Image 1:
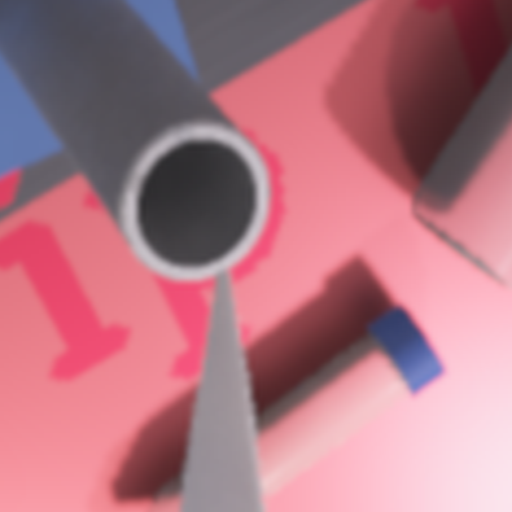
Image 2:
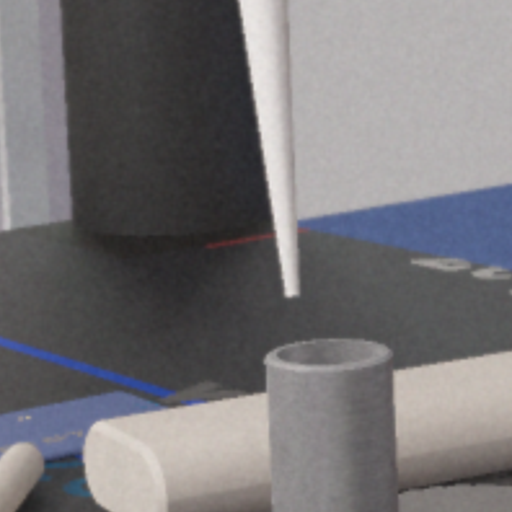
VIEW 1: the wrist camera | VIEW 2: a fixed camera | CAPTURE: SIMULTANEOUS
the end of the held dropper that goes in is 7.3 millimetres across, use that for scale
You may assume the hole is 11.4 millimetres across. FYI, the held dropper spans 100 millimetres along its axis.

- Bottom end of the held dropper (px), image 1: [223, 276]
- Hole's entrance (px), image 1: [197, 204]
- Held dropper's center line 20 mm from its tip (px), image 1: [223, 382]
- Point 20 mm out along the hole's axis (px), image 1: [269, 298]
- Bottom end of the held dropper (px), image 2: [293, 296]
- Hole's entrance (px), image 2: [328, 352]
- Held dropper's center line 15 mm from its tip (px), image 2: [279, 158]
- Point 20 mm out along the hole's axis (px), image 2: [321, 170]
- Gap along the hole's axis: 6.6 mm
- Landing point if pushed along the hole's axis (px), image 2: [295, 356]
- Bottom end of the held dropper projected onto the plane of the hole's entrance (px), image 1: [200, 246]

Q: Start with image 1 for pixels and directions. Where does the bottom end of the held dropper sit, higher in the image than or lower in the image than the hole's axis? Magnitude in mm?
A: 3.7 mm lower

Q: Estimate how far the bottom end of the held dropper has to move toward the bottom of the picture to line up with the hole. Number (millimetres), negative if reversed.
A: -3.7

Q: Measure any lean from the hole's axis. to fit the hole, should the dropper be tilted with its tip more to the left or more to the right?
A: left

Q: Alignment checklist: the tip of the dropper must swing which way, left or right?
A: left

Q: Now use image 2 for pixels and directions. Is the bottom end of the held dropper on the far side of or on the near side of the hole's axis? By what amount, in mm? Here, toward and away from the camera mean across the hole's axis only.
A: 1.0 mm to the near side

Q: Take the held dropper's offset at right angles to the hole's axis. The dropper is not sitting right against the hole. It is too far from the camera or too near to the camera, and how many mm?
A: Too near to the camera, by 1.0 mm.
